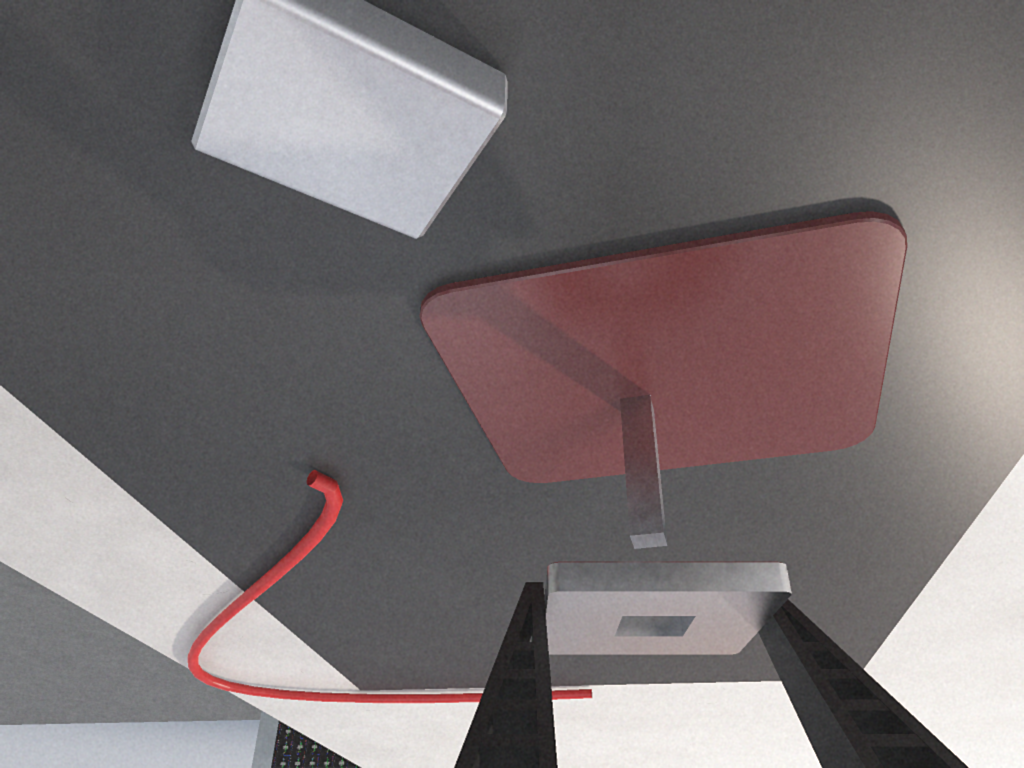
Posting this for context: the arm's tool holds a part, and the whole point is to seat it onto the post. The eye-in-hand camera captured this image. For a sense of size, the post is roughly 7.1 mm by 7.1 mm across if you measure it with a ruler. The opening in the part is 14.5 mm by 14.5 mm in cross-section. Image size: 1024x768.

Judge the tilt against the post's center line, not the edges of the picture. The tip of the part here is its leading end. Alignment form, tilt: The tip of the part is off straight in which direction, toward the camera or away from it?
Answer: The tip is off straight by 2° toward the camera.
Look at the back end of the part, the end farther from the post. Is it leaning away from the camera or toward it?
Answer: Away
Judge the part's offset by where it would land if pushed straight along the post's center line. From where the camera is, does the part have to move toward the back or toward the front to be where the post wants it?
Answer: front
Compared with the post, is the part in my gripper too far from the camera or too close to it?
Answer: It's too far from the camera.
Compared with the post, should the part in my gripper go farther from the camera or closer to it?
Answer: It should go closer to the camera.
